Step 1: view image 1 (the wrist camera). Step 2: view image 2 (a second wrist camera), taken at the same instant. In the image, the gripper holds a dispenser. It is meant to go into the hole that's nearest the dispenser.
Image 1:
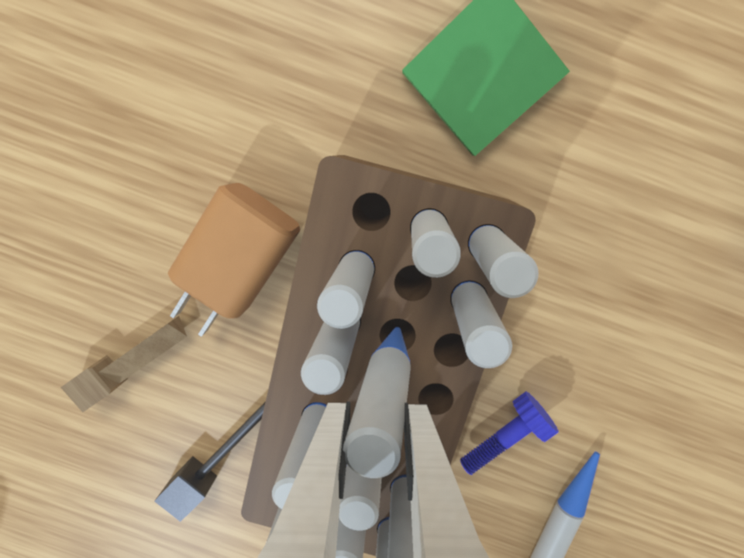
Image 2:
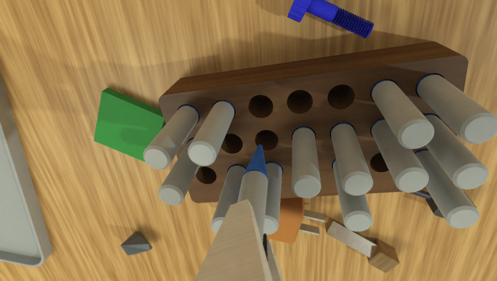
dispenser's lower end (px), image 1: (397, 330)
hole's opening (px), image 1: (397, 335)
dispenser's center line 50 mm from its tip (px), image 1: (381, 404)
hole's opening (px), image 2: (266, 140)
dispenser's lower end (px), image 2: (260, 146)
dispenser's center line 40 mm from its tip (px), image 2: (252, 199)
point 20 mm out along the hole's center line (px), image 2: (263, 160)
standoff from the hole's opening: 4.0 mm
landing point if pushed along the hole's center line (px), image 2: (260, 142)
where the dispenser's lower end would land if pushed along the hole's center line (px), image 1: (397, 326)
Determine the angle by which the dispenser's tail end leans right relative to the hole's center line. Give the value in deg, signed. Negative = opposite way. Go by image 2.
2
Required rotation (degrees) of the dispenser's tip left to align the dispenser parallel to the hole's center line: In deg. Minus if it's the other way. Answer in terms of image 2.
-2
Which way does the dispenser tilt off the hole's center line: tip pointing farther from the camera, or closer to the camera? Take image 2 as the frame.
closer
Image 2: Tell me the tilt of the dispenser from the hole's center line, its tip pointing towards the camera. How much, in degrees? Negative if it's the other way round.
3
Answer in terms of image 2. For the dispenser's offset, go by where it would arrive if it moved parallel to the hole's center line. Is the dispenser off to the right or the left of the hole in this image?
The left
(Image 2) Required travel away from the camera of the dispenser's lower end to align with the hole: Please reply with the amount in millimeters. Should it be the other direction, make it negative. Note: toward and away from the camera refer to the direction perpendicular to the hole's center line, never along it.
-1.8
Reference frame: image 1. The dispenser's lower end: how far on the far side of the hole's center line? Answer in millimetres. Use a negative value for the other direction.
-3.3
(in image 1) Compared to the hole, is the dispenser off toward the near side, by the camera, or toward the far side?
Toward the near side, 3.3 mm.
